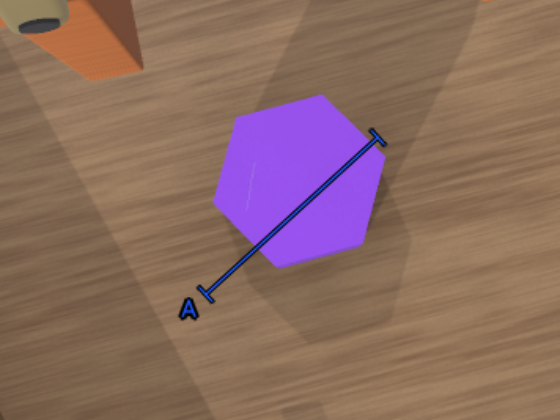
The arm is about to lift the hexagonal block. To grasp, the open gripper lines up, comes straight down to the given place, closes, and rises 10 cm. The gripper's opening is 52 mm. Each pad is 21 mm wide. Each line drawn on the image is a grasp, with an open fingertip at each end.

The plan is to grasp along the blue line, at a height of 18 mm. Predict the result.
It's held firmly, and lifts cleanly.
